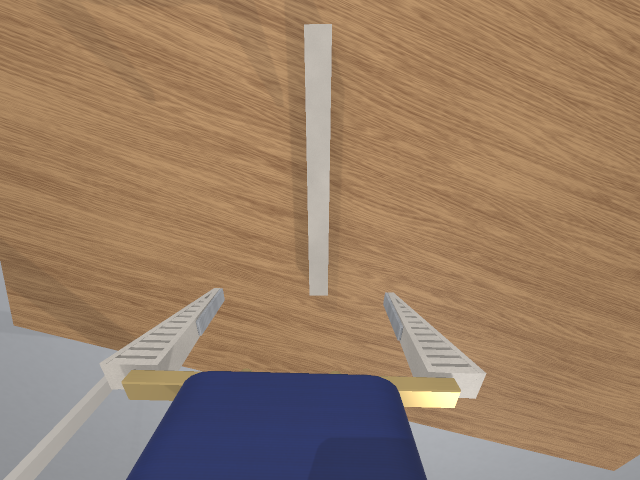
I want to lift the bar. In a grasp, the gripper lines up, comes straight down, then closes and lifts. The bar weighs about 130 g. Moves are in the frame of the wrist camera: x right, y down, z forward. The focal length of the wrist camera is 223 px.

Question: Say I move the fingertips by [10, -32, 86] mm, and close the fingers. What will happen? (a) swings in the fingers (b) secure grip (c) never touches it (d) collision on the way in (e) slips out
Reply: c

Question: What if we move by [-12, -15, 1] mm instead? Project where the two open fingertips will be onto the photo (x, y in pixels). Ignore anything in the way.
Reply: [206, 271] and [365, 275]

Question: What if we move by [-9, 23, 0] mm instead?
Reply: [210, 329] and [370, 333]

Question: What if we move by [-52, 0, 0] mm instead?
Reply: [146, 294] and [306, 298]

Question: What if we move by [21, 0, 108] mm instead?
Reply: [282, 271] and [375, 273]
